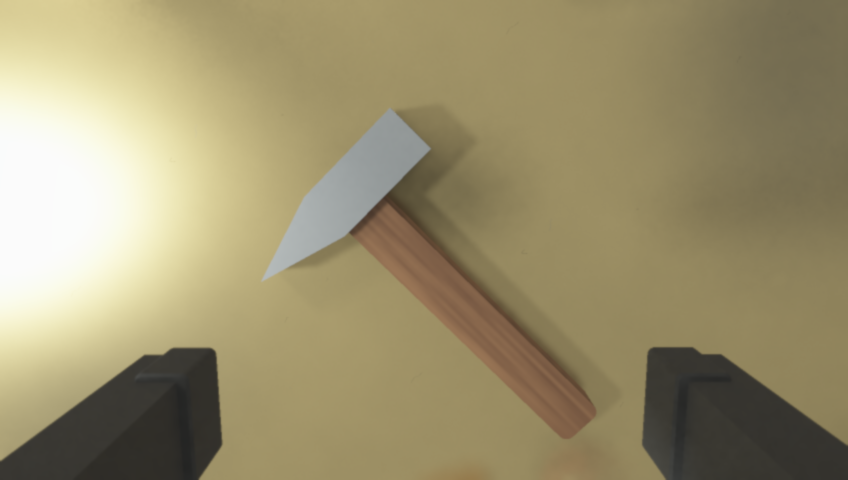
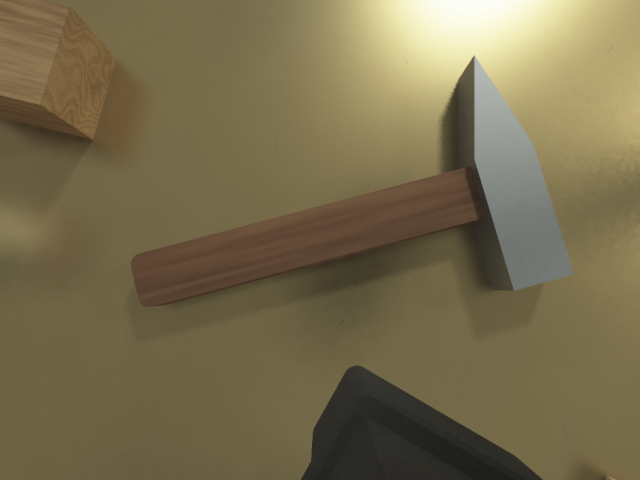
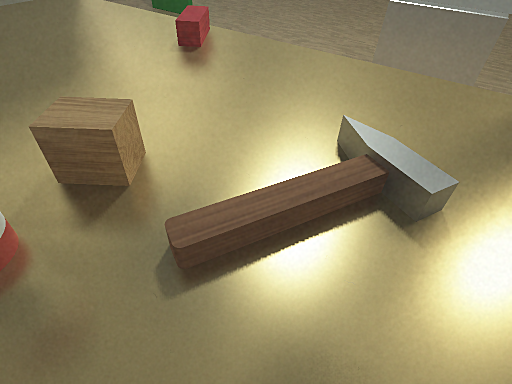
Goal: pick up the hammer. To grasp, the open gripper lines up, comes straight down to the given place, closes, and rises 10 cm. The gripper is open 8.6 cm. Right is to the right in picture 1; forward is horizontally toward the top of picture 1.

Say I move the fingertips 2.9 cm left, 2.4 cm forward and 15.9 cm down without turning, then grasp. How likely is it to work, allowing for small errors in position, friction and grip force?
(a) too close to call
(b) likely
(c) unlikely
b

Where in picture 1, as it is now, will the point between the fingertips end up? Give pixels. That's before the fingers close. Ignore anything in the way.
(369, 201)

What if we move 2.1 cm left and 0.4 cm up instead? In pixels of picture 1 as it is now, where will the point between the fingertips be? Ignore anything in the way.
(327, 406)

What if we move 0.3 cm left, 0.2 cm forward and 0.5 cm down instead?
(418, 380)
